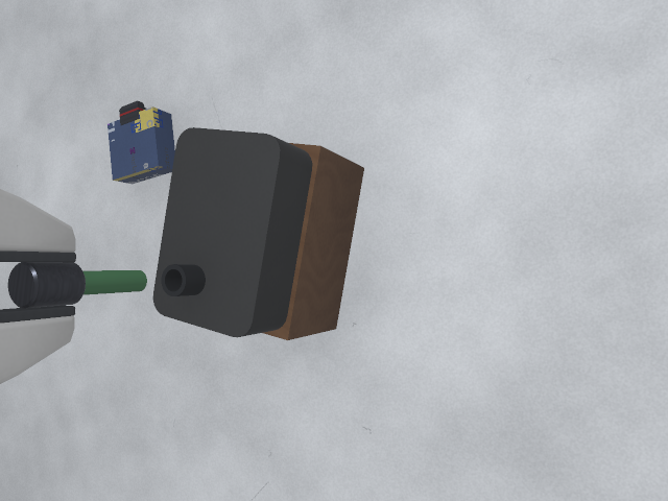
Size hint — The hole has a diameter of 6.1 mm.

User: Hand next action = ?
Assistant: Move the gripped peg 3.4 mm toward the camera. Then guide it straight in.
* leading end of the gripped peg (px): (139, 280)
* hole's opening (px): (173, 280)
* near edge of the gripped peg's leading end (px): (147, 280)
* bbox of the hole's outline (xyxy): [164, 269, 182, 291]
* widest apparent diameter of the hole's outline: 23 px
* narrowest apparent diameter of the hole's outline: 17 px
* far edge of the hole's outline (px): (164, 280)
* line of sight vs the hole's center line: 43.3°
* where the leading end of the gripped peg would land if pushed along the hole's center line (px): (163, 280)
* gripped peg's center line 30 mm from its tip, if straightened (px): (23, 282)
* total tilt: 0.9°
